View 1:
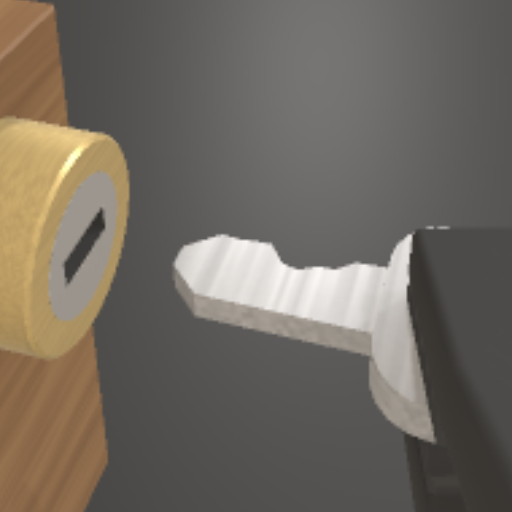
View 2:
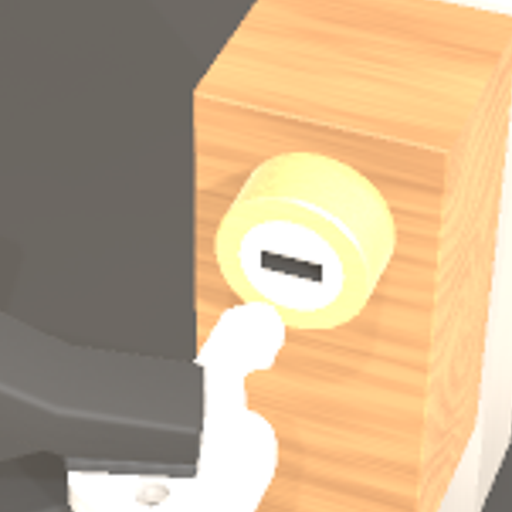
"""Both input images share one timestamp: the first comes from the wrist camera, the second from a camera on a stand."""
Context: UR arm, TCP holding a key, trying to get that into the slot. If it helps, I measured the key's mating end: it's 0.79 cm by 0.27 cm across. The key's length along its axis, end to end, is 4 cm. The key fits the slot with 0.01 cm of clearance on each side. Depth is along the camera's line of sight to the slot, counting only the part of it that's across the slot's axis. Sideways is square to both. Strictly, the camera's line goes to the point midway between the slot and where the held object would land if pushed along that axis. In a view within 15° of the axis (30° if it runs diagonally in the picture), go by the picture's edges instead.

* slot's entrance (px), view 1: x=85, y=245
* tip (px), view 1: x=178, y=266
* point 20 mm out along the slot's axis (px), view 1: x=290, y=289
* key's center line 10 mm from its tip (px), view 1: x=283, y=289
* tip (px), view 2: x=264, y=312
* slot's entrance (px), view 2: x=291, y=266
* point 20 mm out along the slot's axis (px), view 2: x=233, y=365
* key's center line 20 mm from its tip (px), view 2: x=203, y=416
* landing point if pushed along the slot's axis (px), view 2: x=290, y=266
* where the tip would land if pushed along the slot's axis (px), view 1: x=84, y=246

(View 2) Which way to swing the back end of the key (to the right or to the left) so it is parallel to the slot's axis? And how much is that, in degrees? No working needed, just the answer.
0.1 degrees right
